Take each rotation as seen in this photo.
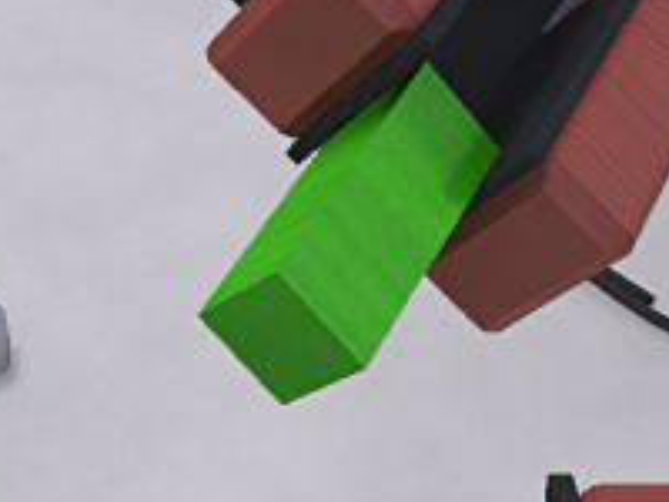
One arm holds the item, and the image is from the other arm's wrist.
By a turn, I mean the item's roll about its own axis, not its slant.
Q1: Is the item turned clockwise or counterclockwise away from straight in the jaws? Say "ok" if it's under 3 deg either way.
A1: Clockwise
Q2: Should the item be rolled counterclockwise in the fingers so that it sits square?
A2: Yes
